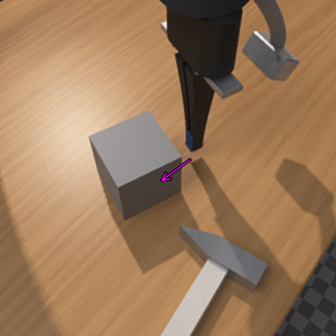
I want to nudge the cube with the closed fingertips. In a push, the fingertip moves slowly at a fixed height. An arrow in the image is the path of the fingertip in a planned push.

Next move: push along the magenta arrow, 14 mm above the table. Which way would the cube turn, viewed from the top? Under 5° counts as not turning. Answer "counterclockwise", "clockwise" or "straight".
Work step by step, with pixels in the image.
The push goes from (190, 159) to (161, 180).
In the image, it goes mostly left.
The center of mass is at (136, 165). Projected to the push's height, it's at (138, 174).
The push's line passes below the center of mass.
Pushing left, below the center of mass, turns it clockwise.
Answer: clockwise
